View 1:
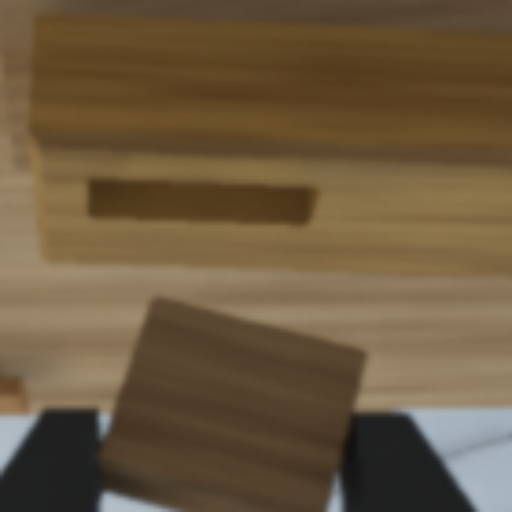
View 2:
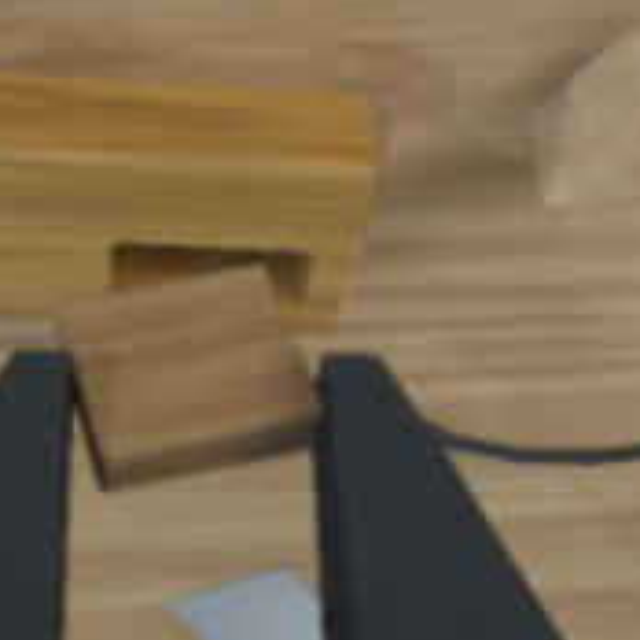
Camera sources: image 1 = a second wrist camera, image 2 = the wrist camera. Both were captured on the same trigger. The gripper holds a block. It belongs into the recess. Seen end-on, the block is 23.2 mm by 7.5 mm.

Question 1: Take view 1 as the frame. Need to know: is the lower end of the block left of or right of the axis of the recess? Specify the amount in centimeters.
Right, 0.59 cm

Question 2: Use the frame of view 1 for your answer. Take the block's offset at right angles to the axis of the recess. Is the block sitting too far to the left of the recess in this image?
No

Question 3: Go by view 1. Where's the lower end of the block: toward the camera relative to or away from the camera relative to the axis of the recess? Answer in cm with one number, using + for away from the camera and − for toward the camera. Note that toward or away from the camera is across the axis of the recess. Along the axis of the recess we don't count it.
0.70

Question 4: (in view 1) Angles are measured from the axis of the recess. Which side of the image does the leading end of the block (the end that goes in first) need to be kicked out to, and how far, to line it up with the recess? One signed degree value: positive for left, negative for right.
15°

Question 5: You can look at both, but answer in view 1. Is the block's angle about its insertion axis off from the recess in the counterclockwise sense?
Yes.

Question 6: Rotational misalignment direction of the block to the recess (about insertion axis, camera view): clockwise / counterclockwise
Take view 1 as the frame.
counterclockwise

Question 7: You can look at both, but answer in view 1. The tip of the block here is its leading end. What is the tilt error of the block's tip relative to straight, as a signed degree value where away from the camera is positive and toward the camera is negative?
+7°
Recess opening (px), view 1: (201, 203)
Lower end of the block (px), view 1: (257, 337)
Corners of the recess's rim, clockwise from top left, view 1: (85, 178), (321, 187), (309, 226), (86, 218)
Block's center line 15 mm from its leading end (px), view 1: (220, 461)
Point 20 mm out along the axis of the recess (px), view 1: (200, 382)
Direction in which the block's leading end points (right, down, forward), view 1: [0.28, -0.87, 0.41]
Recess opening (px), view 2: (209, 272)
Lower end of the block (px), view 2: (158, 301)
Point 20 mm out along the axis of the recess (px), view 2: (214, 397)
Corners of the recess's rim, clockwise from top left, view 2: (110, 241), (314, 251), (304, 302), (108, 293)
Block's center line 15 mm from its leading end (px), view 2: (197, 411)
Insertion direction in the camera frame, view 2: [0.01, -0.74, 0.67]
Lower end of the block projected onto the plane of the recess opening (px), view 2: (158, 228)
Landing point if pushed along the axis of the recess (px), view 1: (256, 234)

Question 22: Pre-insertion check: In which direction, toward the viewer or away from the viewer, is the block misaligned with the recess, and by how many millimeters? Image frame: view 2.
Toward the viewer, 7.0 mm

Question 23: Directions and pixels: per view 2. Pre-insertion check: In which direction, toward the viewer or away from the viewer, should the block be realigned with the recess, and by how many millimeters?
Away from the viewer, 7.0 mm
